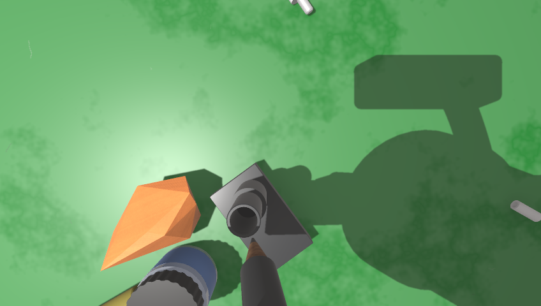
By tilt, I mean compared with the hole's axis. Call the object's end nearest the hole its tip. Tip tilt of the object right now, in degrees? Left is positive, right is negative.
+9°
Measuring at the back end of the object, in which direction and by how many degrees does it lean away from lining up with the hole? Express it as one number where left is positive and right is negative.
-9°
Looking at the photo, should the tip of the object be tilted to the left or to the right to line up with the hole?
To the right.
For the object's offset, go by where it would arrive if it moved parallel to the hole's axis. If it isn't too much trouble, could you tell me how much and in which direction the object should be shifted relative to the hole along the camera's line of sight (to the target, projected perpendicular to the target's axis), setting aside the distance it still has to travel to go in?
2.3 mm toward the camera
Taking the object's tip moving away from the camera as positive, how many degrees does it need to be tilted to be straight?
7°
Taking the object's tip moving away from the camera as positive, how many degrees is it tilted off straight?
-7°
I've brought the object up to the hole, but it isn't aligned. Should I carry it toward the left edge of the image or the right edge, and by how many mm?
The left edge, 4.9 mm
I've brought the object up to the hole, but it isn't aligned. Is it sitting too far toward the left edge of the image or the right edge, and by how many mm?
The right edge, 4.9 mm
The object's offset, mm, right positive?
4.9 mm
